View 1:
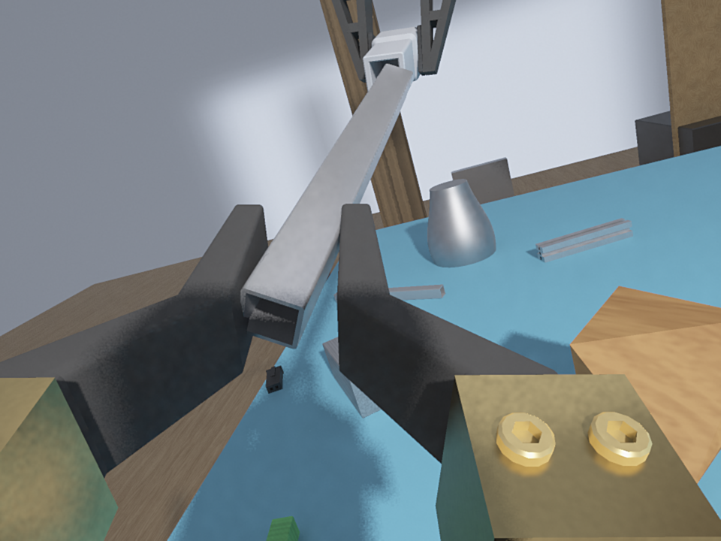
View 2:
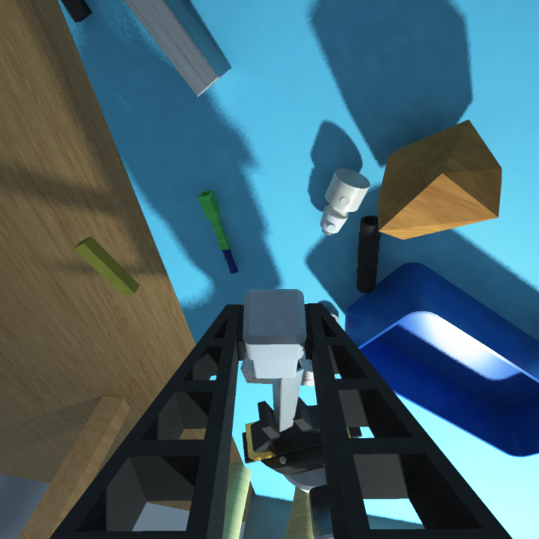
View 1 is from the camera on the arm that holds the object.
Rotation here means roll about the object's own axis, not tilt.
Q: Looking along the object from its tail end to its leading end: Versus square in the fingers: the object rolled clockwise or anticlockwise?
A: clockwise

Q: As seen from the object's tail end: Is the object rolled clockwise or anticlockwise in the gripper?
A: clockwise

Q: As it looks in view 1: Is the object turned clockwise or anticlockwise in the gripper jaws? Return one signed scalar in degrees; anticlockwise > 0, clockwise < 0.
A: -13

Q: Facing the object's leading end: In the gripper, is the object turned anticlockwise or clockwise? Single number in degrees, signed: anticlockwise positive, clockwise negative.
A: 13
